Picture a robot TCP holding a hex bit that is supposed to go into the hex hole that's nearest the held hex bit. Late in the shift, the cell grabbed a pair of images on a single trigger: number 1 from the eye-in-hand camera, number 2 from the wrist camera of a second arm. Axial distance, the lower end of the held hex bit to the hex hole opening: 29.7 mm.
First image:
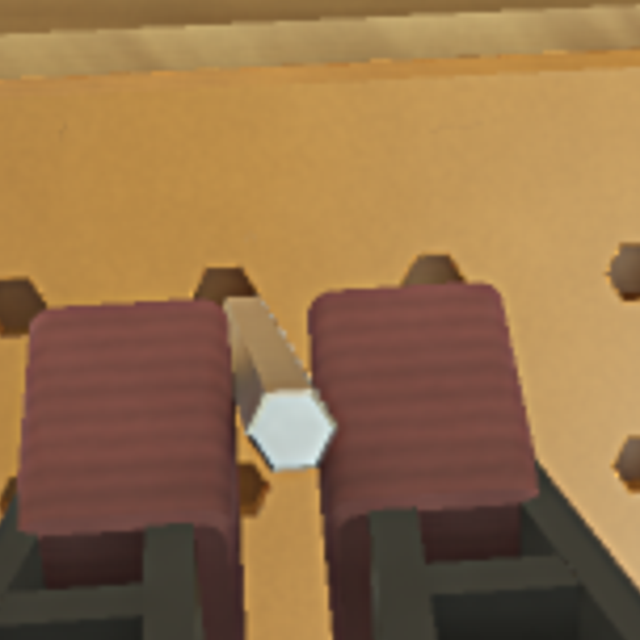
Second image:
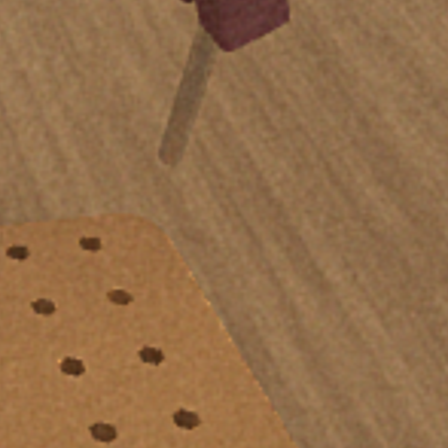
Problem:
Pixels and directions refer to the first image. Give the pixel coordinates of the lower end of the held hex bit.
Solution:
(245, 324)

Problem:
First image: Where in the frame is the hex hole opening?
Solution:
(225, 295)

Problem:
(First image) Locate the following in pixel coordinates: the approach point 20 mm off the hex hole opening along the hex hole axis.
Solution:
(226, 329)

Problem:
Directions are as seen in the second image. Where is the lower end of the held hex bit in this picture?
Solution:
(169, 159)

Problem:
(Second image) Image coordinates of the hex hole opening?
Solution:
(120, 296)

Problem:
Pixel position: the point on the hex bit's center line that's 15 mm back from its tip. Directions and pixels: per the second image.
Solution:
(196, 75)

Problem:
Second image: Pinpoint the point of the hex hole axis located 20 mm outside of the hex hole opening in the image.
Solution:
(144, 205)

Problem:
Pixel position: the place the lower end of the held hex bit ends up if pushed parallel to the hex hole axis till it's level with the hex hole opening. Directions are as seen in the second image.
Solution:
(129, 299)

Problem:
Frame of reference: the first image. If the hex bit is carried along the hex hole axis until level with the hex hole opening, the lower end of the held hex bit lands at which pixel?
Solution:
(240, 275)

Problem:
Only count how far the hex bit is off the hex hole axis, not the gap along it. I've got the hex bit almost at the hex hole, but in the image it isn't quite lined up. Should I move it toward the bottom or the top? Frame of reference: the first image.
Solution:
bottom

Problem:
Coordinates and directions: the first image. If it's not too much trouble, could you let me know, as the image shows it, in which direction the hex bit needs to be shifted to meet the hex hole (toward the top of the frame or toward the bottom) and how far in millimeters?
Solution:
Toward the bottom of the frame, 1.5 mm

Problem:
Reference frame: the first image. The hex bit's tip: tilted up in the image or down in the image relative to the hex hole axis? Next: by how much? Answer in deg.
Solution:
1 degree down

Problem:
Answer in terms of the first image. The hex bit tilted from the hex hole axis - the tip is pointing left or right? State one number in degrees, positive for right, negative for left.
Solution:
-2

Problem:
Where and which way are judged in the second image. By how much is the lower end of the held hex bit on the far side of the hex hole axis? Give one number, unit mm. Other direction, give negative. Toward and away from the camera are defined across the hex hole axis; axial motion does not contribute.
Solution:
-0.3
